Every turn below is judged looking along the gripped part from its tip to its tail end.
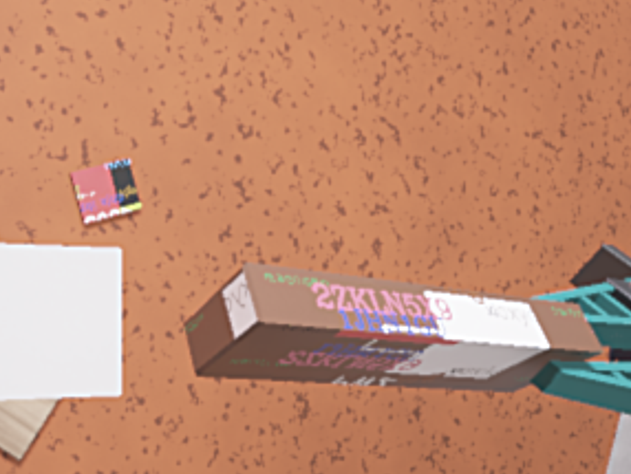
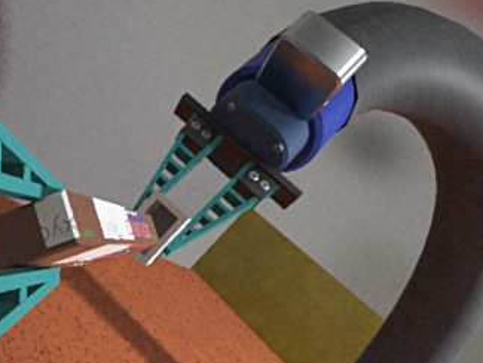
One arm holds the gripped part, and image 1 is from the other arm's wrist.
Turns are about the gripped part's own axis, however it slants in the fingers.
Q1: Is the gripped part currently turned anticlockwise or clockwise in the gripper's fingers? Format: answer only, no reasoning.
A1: Clockwise
